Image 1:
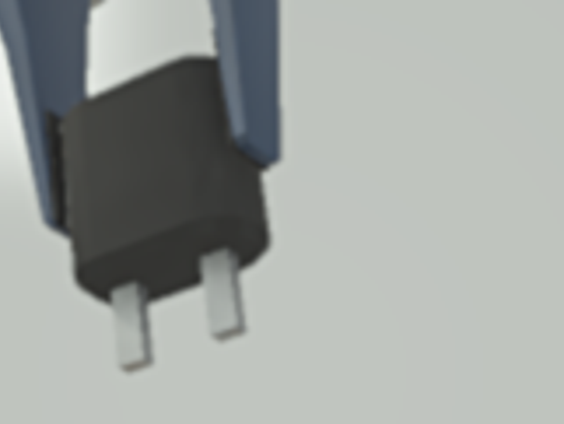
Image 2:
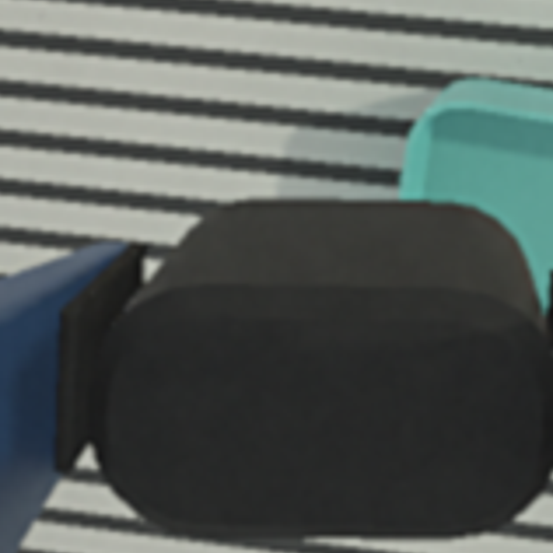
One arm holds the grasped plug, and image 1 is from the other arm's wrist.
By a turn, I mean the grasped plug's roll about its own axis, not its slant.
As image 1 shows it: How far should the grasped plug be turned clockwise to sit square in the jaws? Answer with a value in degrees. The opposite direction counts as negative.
-3
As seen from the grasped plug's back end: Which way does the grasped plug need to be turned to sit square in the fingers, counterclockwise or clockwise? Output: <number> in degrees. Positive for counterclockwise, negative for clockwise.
-3
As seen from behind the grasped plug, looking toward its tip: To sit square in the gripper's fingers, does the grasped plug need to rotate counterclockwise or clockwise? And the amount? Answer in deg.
clockwise, 3°
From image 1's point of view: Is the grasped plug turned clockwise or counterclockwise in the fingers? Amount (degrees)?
clockwise, 3°
